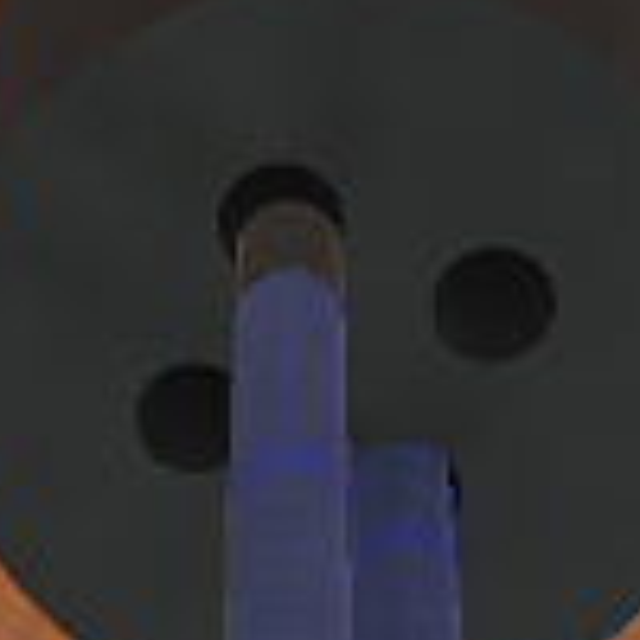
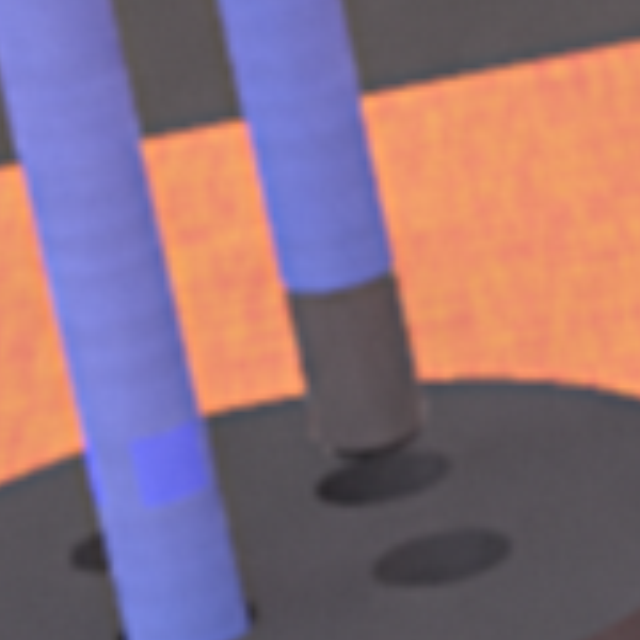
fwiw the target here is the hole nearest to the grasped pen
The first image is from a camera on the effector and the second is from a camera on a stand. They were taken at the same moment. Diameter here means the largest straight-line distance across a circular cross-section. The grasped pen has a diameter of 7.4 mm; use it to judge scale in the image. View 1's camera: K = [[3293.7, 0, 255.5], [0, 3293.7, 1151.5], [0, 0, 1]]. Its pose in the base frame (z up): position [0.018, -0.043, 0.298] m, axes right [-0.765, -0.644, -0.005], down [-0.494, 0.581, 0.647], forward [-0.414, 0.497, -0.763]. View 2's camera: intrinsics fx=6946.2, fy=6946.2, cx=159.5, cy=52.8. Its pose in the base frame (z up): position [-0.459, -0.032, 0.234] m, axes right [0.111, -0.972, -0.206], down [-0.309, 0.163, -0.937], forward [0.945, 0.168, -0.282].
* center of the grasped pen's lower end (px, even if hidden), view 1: [289, 245]
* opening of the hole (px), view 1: [281, 223]
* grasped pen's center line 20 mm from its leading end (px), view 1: [288, 379]
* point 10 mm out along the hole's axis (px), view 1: [281, 286]
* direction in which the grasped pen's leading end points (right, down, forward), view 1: [0.01, -0.65, 0.76]
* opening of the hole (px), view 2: [382, 477]
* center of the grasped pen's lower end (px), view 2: [374, 442]
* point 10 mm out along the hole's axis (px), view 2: [351, 333]
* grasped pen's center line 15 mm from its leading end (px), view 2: [327, 223]
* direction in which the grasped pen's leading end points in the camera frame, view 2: [0.21, 0.94, 0.28]
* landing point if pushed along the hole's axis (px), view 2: [382, 481]
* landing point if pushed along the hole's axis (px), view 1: [289, 228]
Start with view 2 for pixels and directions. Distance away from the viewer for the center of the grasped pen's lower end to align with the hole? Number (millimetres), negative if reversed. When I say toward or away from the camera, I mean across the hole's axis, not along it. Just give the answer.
1
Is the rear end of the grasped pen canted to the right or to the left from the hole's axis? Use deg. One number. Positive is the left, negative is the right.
0
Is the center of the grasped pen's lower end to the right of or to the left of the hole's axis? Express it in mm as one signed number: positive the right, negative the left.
0
